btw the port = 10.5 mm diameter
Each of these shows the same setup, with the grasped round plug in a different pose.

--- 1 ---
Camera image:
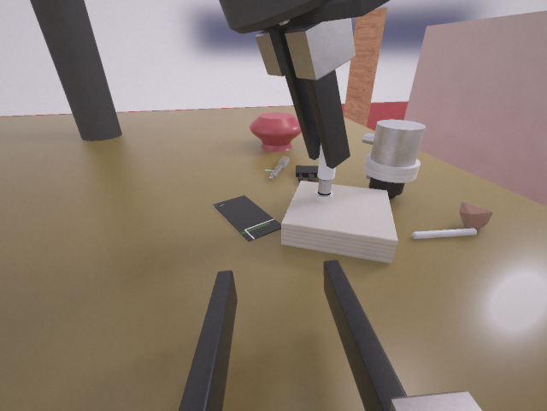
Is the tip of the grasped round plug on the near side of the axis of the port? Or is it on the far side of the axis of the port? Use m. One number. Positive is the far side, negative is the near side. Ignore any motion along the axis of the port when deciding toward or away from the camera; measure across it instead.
0.000
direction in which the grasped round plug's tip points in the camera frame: [0.00, 0.87, 0.50]

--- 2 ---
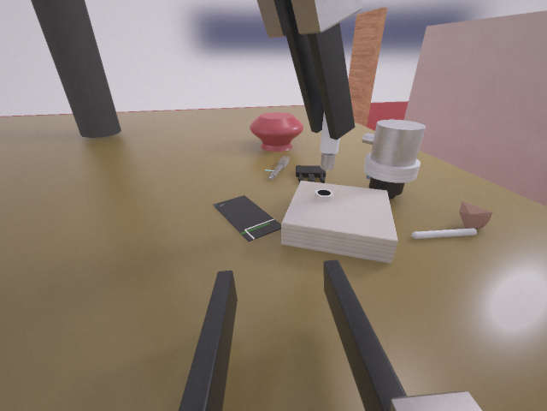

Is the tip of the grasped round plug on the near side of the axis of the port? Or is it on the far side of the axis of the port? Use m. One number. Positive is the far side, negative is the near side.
0.000
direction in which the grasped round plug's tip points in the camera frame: [-0.01, 0.87, 0.49]

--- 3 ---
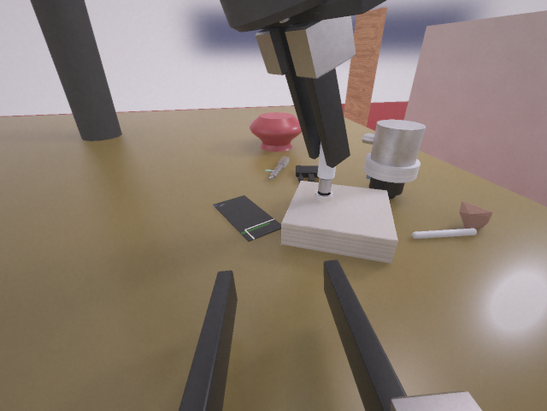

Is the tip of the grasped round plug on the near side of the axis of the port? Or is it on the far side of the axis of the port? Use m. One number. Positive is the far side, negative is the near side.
0.000
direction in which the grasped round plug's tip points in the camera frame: [0.00, 0.87, 0.50]

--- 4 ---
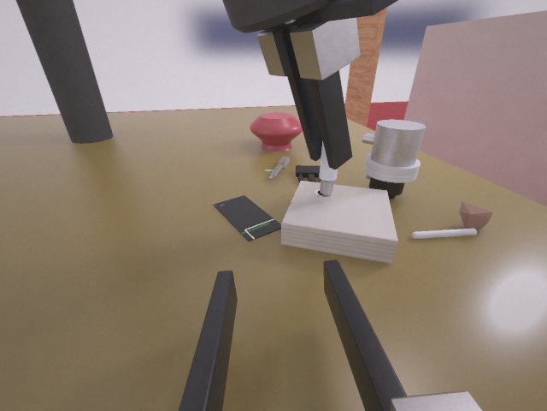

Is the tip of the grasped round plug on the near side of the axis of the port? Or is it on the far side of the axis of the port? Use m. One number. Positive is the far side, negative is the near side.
-0.001
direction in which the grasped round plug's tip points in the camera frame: [0.00, 0.87, 0.50]

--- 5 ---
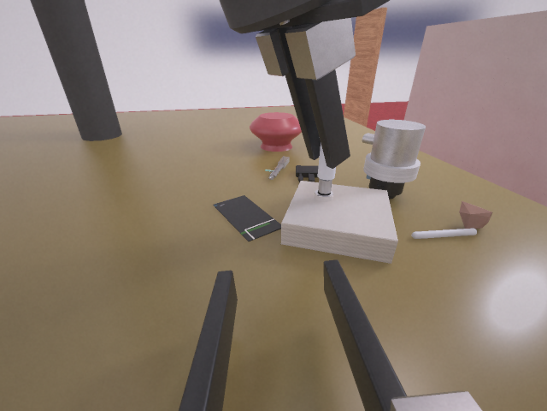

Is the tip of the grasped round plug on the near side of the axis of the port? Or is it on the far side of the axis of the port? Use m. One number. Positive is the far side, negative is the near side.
0.000
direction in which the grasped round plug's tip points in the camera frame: [0.00, 0.87, 0.50]

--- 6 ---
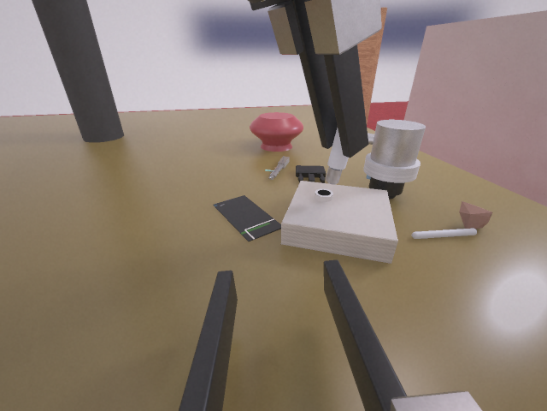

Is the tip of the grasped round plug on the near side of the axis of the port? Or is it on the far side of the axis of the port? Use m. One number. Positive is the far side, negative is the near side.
-0.005
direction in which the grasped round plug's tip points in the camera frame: [-0.13, 0.82, 0.55]

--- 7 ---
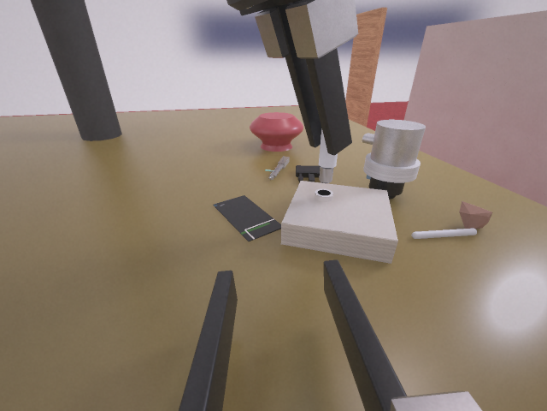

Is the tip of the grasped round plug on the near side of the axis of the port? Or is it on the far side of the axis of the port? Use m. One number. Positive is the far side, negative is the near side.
0.000
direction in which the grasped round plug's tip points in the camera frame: [0.00, 0.87, 0.50]

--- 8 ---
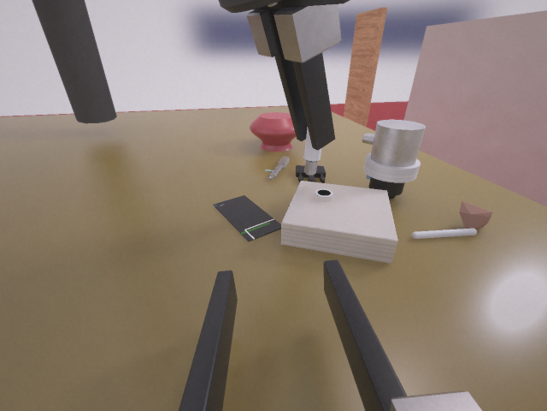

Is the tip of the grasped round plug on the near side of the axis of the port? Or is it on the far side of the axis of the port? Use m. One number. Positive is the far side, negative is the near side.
0.015
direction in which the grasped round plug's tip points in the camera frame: [-0.04, 0.83, 0.55]
